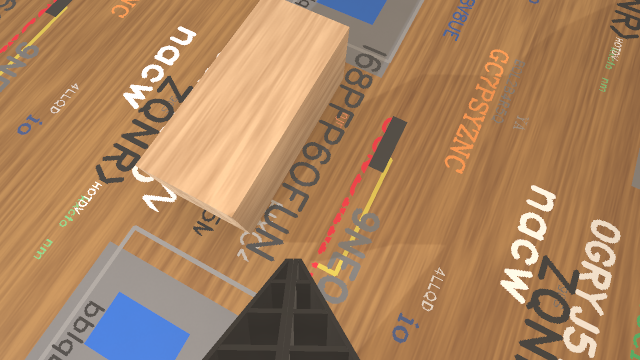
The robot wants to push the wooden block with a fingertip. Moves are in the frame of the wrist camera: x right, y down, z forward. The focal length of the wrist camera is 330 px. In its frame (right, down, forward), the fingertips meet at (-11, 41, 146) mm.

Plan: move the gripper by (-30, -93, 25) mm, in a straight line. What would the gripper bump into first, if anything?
The wooden block
